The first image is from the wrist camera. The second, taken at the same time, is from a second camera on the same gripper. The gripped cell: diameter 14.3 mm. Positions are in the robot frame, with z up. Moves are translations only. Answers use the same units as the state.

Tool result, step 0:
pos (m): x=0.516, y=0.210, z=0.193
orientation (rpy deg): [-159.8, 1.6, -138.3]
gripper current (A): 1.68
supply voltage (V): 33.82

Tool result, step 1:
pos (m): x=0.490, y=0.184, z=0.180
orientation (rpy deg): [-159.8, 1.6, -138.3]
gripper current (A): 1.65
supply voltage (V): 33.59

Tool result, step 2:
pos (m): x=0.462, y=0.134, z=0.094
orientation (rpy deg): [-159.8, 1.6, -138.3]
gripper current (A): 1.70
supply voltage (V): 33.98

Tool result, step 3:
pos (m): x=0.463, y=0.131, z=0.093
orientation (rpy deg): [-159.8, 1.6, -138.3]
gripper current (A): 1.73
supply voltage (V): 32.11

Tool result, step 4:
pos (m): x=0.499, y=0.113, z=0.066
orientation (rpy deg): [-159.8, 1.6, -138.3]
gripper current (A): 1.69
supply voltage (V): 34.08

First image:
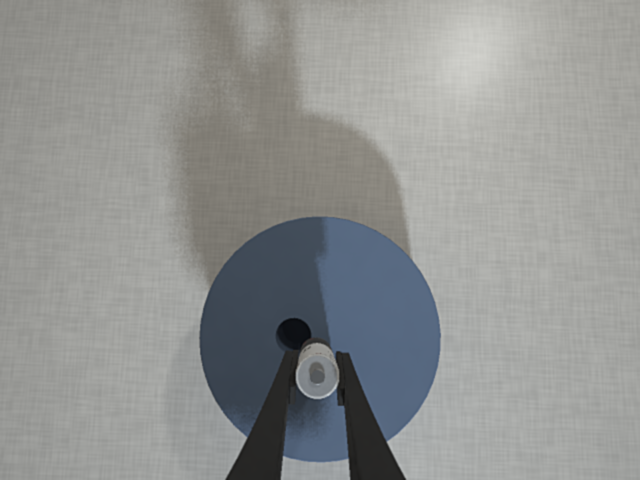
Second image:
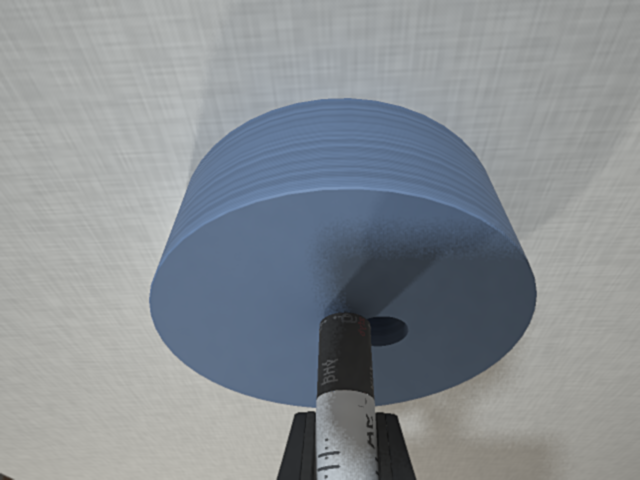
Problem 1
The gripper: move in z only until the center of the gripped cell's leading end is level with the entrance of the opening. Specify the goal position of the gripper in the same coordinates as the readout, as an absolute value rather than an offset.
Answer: x=0.499, y=0.113, z=0.064
